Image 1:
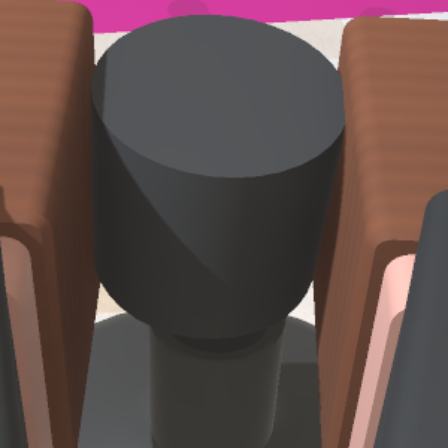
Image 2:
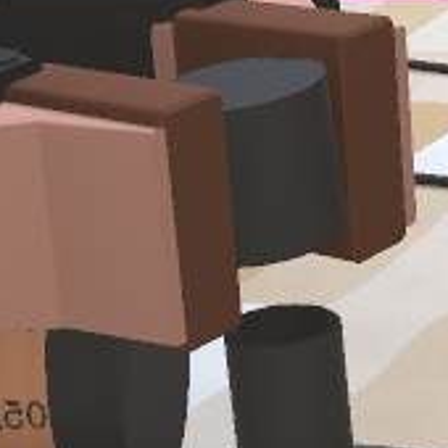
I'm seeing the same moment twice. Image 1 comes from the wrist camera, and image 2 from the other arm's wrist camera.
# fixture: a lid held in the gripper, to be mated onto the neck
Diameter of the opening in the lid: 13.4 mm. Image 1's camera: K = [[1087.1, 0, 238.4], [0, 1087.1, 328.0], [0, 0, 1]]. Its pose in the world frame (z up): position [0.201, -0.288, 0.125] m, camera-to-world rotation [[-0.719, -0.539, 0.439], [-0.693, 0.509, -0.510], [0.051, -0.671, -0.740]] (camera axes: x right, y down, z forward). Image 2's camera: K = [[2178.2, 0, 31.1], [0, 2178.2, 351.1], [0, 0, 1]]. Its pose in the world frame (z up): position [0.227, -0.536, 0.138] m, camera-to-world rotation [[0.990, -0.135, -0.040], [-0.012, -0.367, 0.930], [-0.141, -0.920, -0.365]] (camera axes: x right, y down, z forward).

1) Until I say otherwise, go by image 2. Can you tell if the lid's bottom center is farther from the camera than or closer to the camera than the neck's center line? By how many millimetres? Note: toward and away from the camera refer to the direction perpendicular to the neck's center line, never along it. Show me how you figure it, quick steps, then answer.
Image 2: bottom at (262, 236), neck at (282, 324)
Image 1: bottom at (204, 255), neck at (217, 309)
Let g be the gap along the axis, d the offset away from image 2's camera, and s the offset to the right in image 2
s ≈ -0.9 mm
In image 2 it looks 8.9 mm out along the axis: 0.93 g + 0.37 d = 8.9
In image 1 it looks 4.1 mm out along the axis: 0.68 g - 0.5 d + 0.53 s = 4.1
Solving: g = 8.6 mm, d = 2.5 mm
So: Farther, 2.5 mm
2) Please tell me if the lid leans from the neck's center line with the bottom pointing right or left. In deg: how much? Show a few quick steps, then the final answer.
Bottom at (262, 236)
10 mm back along its center line: (246, 140)
If it were straight, that would be at (252, 139)
The difference has a component of 5.8 px left
At about 10.36 px/mm, that's 5.8 / 10.36 = 0.6 mm
Its upper end leans asin(0.6 / 10) = 3° that way, so its bottom points right
So: Right, 3°
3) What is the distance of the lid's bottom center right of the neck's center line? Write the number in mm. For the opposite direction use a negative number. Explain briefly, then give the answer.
Bottom at (262, 236), neck at (282, 324)
Gap along the axis ≈ 8.6 mm
Pushed straight on, it lands at (271, 316)
Its miss has a component of 9.6 px left
Scale that way ≈ 10.1 px/mm
Offset = 9.6 / 10.1 = 1.0 mm
So: -1.0
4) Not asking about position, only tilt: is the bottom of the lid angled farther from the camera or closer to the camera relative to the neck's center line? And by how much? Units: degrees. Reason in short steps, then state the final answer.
Bottom at (262, 236)
10 mm back along its center line: (246, 140)
If it were straight, that would be at (252, 139)
The difference has a component of 0.2 px closer to the camera
At about 2.97 px/mm, that's 0.2 / 2.97 = 0.1 mm
Its upper end leans asin(0.1 / 10) = 1° that way, so its bottom points farther from the camera
So: Farther, 1°
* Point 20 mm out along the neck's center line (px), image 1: (227, 116)
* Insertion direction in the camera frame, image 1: [-0.05, 0.67, 0.74]
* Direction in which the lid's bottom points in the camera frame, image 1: [-0.09, 0.64, 0.76]
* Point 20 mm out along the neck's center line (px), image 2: (261, 131)
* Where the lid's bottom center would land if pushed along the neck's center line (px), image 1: (201, 330)
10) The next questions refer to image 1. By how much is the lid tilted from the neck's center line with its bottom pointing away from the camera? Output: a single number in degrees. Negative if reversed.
2
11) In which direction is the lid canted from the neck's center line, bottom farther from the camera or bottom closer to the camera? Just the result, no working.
Farther
